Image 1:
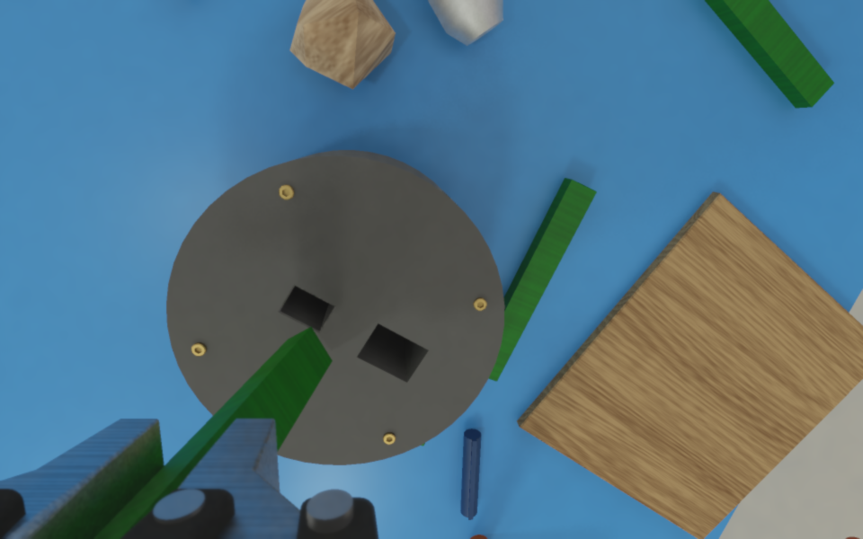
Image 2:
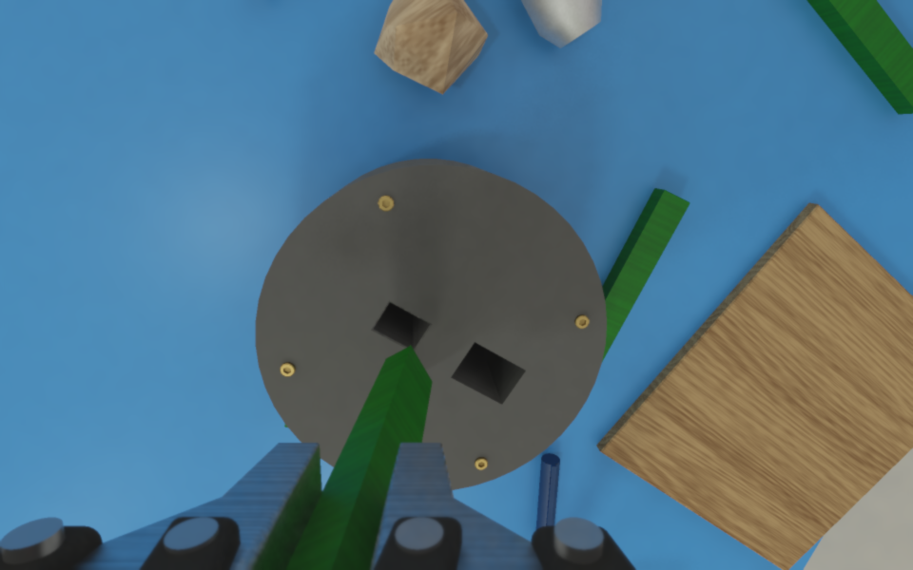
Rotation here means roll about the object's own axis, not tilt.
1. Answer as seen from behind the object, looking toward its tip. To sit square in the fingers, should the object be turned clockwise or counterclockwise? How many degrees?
Clockwise, 29 deg

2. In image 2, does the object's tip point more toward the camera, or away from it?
Away

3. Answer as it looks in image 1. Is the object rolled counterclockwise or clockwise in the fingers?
Counterclockwise

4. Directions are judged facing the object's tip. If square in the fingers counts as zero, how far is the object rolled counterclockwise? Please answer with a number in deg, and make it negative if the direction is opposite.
-29
